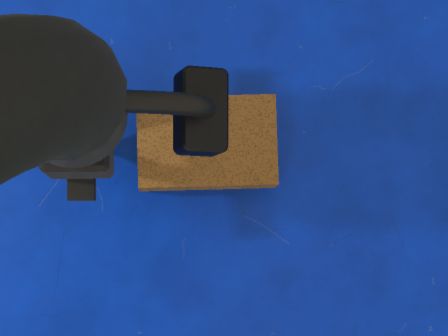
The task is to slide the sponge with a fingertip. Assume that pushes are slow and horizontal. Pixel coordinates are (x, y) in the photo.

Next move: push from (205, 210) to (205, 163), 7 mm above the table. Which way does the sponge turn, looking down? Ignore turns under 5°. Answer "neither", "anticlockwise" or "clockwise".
neither
